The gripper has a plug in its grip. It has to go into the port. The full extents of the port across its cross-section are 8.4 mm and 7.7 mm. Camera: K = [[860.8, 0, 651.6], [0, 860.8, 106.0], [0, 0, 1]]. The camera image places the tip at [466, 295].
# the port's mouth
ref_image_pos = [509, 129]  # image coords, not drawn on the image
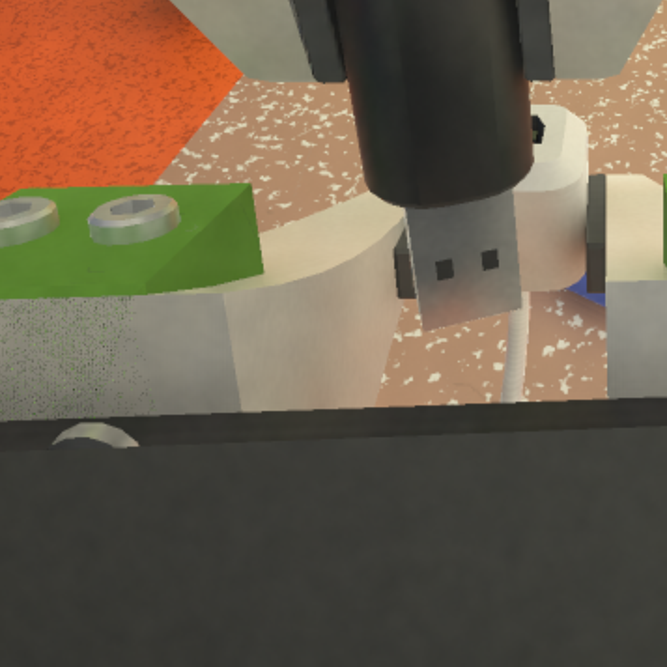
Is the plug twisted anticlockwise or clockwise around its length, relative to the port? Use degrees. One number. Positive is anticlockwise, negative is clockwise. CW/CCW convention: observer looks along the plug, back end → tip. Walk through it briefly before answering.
Across its tip, its midline runs from [417, 306] to [512, 285]
Matched to the port, that would run from [418, 296] to [513, 295]
So it's rolled about 20° anticlockwise
Answer: 20
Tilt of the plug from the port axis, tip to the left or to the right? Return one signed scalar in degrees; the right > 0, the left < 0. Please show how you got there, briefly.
Tip at [466, 295]
20 mm back along its center line: [440, 79]
If it were straight, that would be at [440, 79]
The difference has a component of 0.0 px to the right
At about 13.84 px/mm, that's 0.0 / 13.84 = 0.0 mm
Its back end leans asin(0.0 / 20) = 0° that way
Answer: 0
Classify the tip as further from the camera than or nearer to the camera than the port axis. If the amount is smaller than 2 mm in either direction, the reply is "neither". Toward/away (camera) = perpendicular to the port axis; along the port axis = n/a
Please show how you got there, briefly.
Tip at [466, 295], port at [509, 129]
Gap along the axis ≈ 1.5 mm
Pushed straight in, it lands at [467, 310]
Its miss has a component of 170.1 px nearer to the camera
Scale that way ≈ 5.15 px/mm
Offset = 170.1 / 5.15 = 33.0 mm
Answer: nearer
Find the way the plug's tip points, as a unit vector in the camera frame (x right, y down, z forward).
[0.00, 0.90, 0.44]
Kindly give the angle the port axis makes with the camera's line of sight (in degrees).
63 degrees
